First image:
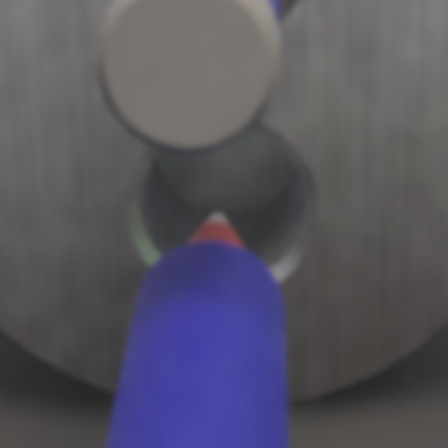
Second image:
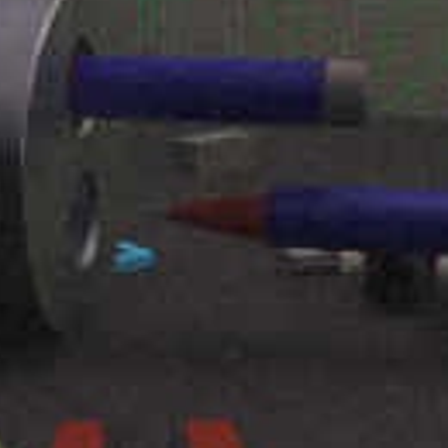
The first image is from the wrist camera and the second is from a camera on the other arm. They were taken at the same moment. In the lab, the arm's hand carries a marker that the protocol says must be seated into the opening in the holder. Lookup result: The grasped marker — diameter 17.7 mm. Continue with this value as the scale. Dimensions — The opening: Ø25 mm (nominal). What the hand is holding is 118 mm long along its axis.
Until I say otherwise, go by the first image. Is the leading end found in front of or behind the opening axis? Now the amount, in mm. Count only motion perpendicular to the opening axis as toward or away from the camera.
3.5 mm in front
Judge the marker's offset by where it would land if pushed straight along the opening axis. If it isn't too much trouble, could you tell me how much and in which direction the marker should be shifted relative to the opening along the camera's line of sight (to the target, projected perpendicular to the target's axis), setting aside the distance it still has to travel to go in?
3.5 mm away from the camera
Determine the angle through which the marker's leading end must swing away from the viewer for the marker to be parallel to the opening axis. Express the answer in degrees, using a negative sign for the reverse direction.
0
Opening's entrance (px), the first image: (222, 209)
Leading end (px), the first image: (217, 219)
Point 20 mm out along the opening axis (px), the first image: (218, 251)
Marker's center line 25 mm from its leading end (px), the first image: (212, 277)
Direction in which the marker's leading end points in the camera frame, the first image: [0.01, -0.43, 0.90]
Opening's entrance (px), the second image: (84, 219)
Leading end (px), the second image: (139, 210)
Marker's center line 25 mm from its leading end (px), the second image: (226, 214)
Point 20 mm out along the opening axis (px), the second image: (152, 223)
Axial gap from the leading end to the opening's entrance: 16.4 mm
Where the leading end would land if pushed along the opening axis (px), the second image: (84, 207)
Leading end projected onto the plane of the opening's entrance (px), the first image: (220, 186)
